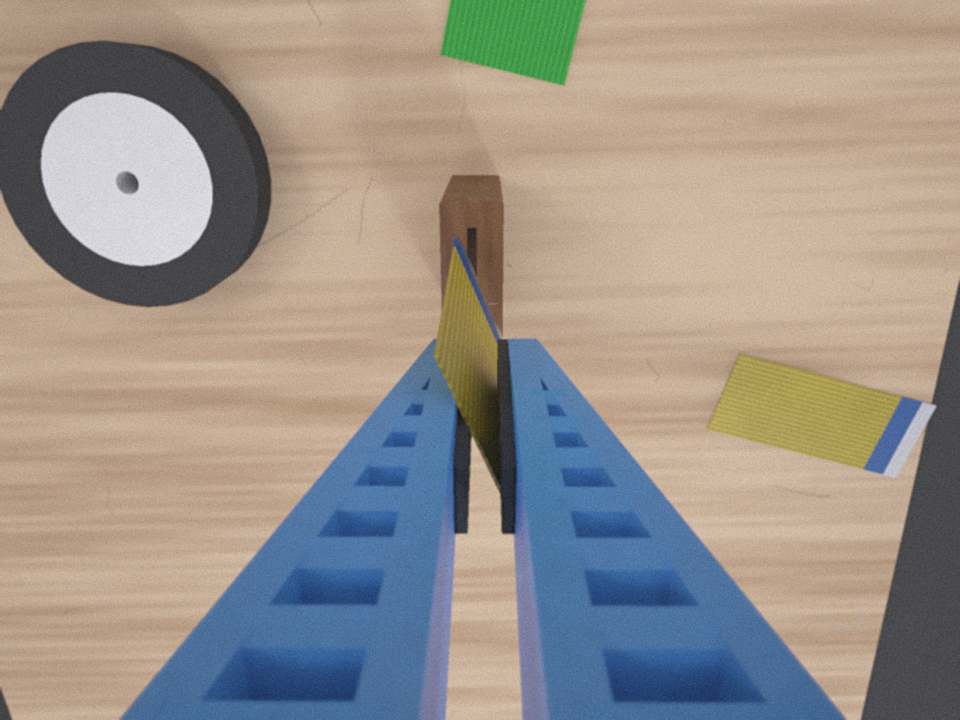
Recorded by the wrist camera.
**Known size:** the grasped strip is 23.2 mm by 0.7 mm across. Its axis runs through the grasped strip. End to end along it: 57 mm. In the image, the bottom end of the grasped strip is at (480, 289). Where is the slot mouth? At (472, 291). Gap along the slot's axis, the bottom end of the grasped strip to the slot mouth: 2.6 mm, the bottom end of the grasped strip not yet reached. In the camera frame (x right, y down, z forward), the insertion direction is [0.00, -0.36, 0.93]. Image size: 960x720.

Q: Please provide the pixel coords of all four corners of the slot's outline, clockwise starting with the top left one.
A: (466, 228), (476, 228), (477, 350), (468, 350)
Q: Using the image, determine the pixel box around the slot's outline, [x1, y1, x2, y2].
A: [466, 228, 477, 350]
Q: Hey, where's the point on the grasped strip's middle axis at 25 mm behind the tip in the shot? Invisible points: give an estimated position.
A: (479, 338)
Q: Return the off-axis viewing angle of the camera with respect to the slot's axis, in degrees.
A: 16
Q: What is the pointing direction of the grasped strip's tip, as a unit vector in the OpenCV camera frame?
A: [0.00, -0.40, 0.92]
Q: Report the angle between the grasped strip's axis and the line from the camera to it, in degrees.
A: 18
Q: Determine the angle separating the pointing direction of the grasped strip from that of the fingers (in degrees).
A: 0
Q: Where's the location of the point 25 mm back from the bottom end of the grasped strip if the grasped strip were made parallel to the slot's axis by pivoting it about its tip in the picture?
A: (478, 332)
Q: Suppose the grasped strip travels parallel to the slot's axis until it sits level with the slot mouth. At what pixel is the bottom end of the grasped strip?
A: (480, 286)
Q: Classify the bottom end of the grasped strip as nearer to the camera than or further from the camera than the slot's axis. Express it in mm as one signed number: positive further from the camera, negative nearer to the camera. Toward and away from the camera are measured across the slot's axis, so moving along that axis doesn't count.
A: -1.2
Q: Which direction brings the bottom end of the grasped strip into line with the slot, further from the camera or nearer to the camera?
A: Further
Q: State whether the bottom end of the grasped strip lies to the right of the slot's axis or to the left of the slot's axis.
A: Right
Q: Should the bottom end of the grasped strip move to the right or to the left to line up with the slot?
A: Left
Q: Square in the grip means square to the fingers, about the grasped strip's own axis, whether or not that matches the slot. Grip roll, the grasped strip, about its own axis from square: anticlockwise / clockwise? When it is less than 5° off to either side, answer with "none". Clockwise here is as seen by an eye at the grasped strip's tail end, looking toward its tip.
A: Anticlockwise
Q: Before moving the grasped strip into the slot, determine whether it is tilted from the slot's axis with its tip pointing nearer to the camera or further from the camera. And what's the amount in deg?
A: 2° nearer
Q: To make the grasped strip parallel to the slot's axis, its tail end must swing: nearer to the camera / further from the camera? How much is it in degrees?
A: 2° nearer
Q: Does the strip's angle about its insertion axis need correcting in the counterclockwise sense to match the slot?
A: No.
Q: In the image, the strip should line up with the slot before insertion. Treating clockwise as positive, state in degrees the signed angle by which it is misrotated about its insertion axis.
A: -22°
